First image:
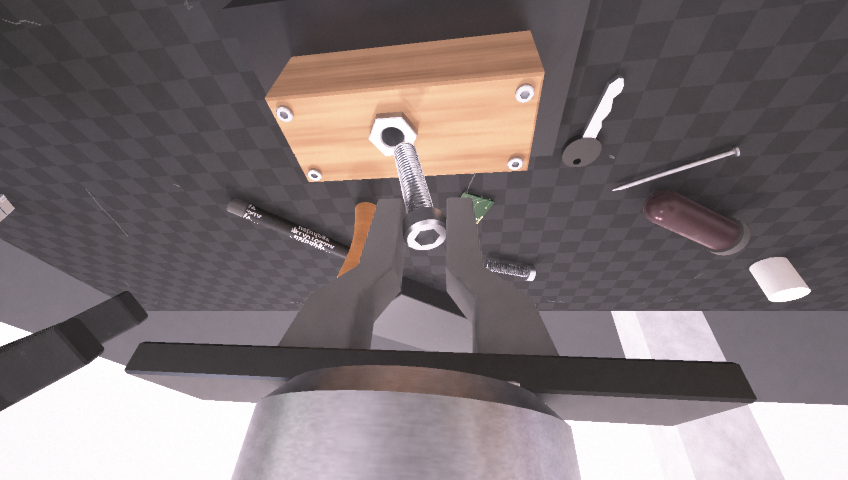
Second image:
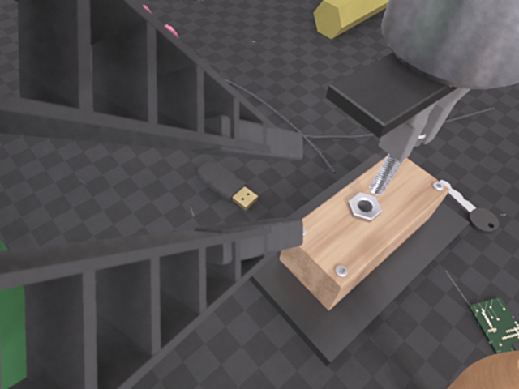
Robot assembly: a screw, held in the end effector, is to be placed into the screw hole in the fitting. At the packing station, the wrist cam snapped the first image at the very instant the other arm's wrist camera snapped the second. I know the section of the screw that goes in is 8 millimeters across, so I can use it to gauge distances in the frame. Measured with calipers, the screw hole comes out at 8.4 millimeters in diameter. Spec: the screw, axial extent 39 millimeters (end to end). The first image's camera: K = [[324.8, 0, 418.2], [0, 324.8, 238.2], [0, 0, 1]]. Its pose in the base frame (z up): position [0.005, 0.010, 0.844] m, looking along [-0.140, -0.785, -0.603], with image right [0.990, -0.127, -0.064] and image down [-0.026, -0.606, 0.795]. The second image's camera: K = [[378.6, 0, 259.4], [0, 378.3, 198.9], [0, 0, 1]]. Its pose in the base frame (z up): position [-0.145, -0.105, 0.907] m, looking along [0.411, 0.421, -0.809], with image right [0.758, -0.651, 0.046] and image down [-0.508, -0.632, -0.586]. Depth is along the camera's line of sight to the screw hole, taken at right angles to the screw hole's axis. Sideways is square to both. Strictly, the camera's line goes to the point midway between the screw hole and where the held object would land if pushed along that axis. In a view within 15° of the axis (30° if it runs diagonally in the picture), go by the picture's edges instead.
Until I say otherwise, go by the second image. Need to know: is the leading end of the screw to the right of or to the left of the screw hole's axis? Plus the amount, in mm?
right, 1.6 mm
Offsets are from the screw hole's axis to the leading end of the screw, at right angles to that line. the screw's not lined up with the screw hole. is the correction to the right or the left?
to the left
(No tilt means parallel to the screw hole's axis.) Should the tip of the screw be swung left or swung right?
It should be swung right.
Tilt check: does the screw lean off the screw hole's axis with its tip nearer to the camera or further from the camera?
nearer
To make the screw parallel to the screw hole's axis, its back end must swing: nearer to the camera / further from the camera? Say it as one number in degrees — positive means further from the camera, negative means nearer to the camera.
-14
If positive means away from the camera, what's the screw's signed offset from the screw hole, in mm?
+5.0 mm
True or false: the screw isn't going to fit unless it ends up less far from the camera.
True
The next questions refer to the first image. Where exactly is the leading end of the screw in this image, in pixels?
(404, 150)
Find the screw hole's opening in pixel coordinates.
(392, 138)
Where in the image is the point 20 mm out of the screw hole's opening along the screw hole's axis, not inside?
(385, 175)
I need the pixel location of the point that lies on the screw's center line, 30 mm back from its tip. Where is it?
(420, 212)
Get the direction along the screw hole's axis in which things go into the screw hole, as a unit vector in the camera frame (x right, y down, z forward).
[0.06, -0.80, 0.60]
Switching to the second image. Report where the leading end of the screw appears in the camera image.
(375, 190)
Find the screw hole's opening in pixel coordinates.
(365, 205)
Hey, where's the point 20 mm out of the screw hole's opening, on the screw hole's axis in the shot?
(376, 181)
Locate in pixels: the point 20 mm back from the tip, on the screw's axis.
(393, 161)
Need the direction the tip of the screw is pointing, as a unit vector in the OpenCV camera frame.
[-0.22, 0.70, 0.68]
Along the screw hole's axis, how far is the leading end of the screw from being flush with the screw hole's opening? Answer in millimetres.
8.2 mm
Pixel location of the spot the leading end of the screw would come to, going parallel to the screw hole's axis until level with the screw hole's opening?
(371, 199)
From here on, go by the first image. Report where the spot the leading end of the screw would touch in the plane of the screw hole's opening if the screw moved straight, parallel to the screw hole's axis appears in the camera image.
(406, 136)
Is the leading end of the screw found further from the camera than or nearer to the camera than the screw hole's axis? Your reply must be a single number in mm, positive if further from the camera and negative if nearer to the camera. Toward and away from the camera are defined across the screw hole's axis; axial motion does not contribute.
-1.9
